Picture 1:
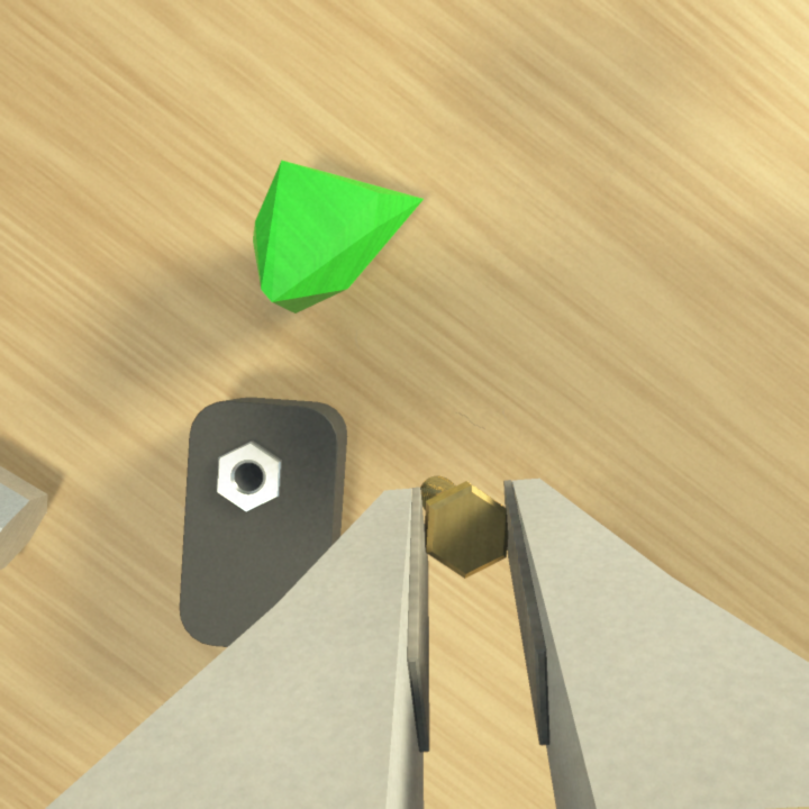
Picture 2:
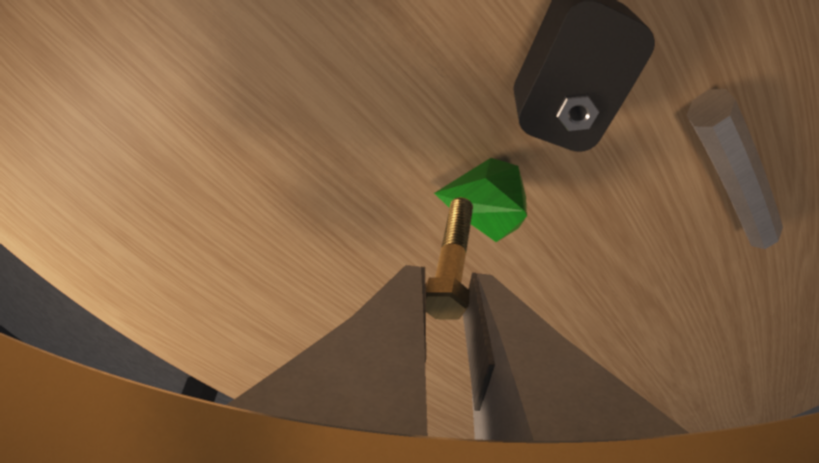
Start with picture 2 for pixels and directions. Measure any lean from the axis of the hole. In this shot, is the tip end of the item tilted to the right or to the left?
It's tilted to the right.
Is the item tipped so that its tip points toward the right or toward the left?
Its tip points toward the right.
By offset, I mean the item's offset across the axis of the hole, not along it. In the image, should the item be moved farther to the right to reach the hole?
Yes
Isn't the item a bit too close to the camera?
Yes
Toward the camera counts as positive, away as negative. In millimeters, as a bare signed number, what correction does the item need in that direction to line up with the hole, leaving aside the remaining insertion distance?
-15.4
